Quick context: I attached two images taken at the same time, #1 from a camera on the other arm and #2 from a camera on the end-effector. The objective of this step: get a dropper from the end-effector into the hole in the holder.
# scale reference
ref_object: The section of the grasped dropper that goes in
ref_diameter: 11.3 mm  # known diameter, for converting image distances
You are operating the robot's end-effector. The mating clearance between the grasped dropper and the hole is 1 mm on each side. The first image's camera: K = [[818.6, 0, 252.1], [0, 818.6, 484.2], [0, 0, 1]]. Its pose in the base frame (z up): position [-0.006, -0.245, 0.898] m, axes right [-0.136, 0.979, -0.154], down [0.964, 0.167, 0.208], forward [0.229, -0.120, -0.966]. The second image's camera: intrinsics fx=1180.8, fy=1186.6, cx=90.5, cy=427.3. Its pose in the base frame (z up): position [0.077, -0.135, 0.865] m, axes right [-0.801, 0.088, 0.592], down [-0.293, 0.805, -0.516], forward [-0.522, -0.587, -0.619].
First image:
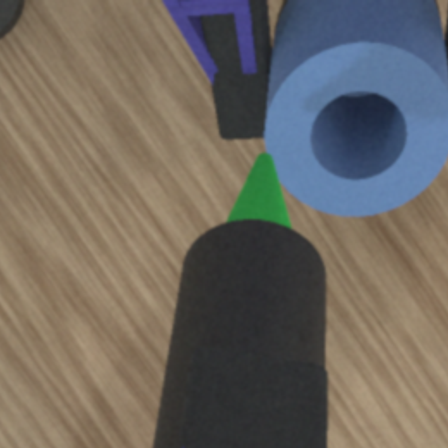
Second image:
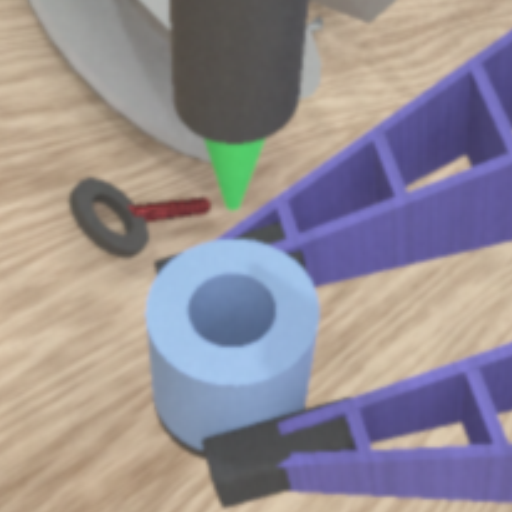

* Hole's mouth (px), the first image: (358, 137)
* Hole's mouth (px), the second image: (231, 309)

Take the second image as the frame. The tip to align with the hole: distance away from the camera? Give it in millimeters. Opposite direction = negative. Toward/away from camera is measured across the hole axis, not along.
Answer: -13

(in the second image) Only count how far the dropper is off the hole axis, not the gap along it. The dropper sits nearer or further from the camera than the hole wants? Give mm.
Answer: Further, 13 mm.
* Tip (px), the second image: (232, 204)
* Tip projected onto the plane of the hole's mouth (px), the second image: (231, 240)

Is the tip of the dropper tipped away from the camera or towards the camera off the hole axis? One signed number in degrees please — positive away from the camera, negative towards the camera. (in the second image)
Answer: 0
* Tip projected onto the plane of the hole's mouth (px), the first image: (268, 121)
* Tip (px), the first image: (264, 160)
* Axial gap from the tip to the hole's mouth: 9 mm
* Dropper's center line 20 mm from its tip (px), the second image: (235, 111)
